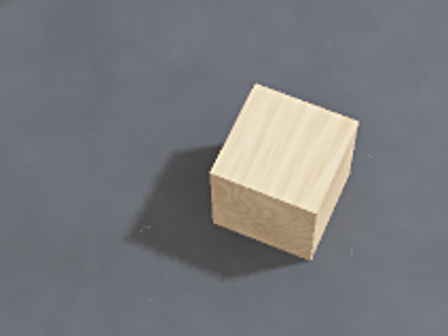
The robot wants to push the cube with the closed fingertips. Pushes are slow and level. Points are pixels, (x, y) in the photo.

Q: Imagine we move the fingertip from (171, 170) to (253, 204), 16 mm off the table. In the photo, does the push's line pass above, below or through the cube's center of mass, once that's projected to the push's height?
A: Below it

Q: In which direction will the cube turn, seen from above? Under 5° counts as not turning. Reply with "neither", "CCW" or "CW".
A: CCW
